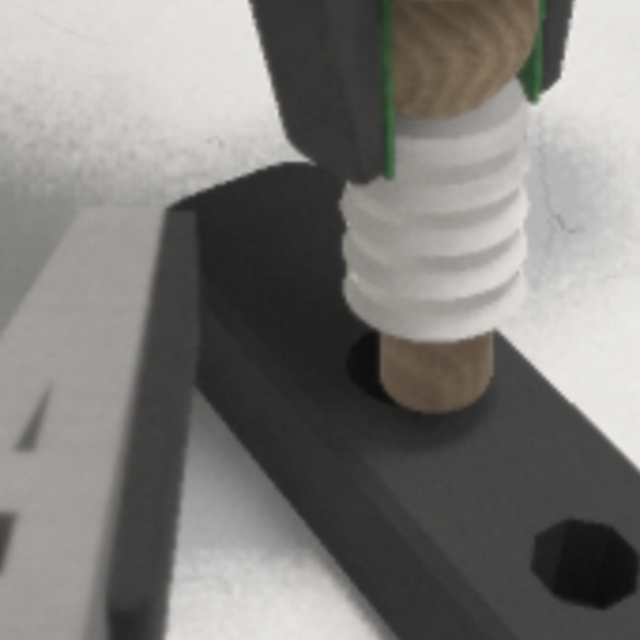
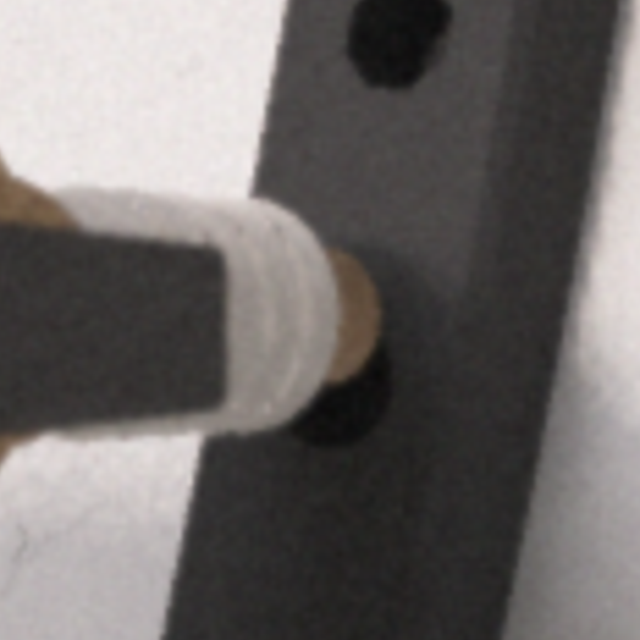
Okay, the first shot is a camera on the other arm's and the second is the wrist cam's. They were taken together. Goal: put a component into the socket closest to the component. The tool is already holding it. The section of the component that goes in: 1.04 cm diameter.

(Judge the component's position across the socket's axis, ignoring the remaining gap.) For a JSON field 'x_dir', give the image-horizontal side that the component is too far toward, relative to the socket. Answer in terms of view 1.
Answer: right
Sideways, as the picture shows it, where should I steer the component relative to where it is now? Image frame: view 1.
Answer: Further left
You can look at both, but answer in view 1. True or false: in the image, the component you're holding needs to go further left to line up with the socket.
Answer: True
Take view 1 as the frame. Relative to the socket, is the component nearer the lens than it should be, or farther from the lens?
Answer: Nearer
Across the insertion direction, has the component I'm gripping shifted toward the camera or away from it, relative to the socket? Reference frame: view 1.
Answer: It has shifted toward the camera.
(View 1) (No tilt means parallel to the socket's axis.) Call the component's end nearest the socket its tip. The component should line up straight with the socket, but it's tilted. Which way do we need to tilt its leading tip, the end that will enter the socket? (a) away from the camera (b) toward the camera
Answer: a
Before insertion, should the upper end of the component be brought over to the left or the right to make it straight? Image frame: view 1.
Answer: right
